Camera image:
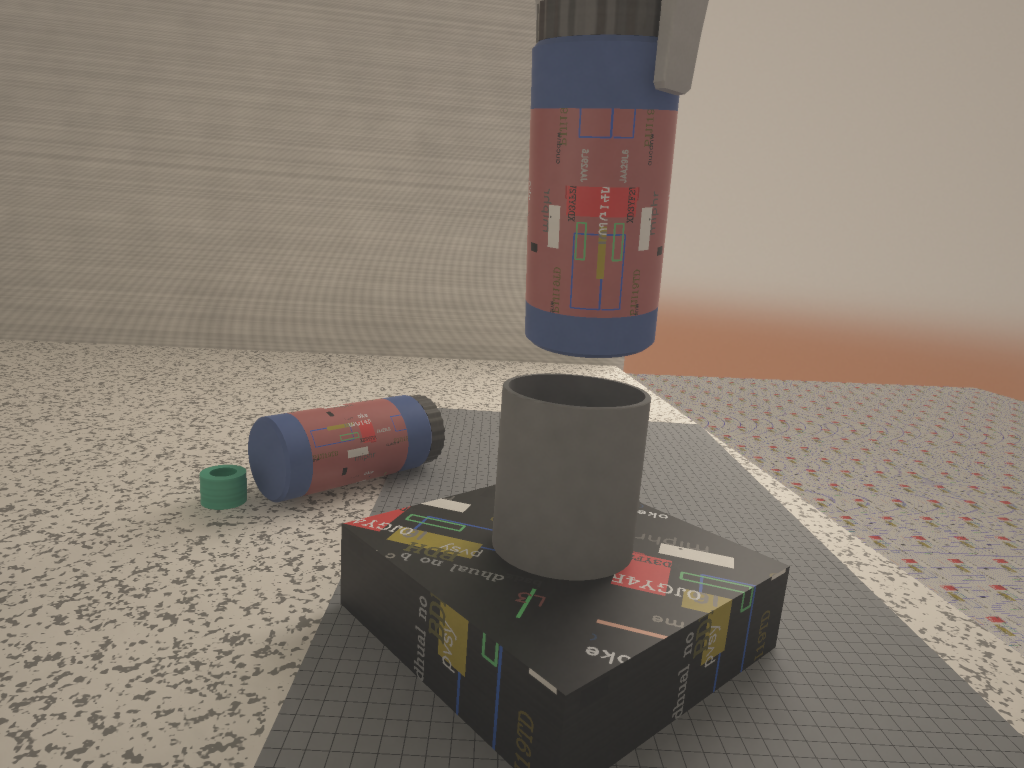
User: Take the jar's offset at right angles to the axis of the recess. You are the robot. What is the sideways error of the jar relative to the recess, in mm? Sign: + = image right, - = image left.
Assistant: +3.2 mm
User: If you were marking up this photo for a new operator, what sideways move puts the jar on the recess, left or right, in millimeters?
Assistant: Left, 3.2 mm
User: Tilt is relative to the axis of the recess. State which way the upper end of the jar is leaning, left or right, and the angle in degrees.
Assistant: Left, 2 degrees
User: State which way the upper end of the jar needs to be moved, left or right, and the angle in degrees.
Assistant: Right, 2 degrees
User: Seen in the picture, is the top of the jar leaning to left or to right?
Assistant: left
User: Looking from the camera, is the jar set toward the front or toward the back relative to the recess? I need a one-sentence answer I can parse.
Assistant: It is set toward the back.
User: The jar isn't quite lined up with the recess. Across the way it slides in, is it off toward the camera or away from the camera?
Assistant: away
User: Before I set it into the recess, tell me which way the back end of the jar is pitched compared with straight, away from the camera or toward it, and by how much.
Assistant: Toward the camera by 9°
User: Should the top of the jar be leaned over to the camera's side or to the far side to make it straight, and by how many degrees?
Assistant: To the far side, 9 degrees.
